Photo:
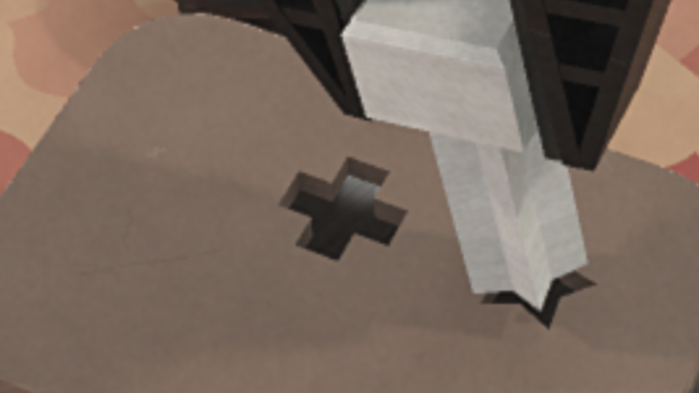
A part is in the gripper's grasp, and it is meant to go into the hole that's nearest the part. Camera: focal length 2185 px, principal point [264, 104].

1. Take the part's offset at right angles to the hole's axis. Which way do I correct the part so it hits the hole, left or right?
right
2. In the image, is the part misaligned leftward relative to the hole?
Yes
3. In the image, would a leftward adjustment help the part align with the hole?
No
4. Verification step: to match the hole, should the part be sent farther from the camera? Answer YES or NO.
YES
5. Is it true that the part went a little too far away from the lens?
No
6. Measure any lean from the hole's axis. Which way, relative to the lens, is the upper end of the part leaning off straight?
Away from the lens
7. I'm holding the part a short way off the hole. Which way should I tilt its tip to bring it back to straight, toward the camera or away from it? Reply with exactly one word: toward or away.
away
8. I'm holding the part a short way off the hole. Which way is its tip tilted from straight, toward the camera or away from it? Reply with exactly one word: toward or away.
toward
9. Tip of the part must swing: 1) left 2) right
1
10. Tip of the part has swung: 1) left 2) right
2
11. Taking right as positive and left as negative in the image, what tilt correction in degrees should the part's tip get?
-11°
